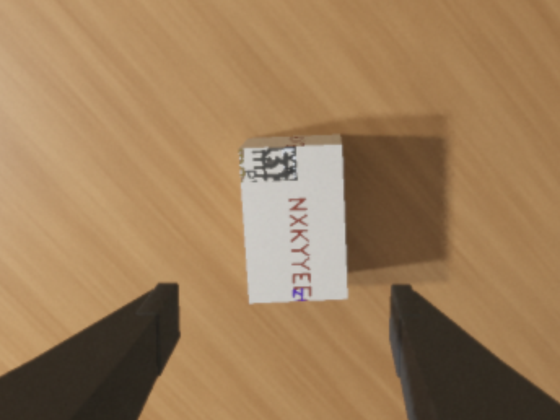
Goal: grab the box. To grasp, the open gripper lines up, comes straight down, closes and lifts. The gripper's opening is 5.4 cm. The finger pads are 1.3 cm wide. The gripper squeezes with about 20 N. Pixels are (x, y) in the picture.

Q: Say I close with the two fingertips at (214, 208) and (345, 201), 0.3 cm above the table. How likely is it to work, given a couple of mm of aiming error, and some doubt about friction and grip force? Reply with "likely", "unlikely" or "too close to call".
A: too close to call
